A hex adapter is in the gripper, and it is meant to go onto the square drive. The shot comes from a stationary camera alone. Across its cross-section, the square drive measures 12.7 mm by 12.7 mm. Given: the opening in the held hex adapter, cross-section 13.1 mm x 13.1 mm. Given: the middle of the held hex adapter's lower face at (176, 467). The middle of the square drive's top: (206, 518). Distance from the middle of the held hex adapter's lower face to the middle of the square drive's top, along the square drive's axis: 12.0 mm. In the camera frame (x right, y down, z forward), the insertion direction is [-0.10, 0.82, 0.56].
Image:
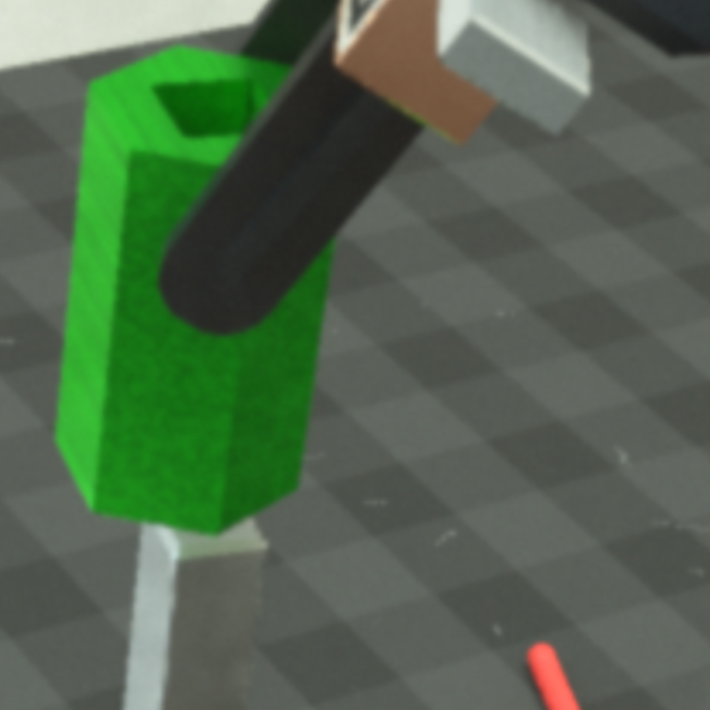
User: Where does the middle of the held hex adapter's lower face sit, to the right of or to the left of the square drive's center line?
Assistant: Left

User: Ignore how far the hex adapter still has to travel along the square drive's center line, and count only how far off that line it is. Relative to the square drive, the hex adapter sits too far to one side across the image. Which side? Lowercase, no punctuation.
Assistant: left

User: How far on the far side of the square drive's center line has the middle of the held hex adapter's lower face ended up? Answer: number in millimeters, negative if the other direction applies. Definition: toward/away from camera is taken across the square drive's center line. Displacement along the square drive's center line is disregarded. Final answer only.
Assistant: -7.2

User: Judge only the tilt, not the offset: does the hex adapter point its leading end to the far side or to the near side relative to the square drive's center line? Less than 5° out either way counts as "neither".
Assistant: neither
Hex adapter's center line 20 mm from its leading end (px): (193, 328)
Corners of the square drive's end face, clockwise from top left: (153, 499), (232, 490), (259, 537), (179, 547)
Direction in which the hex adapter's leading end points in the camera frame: [-0.11, 0.82, 0.56]
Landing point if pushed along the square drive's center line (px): (168, 547)
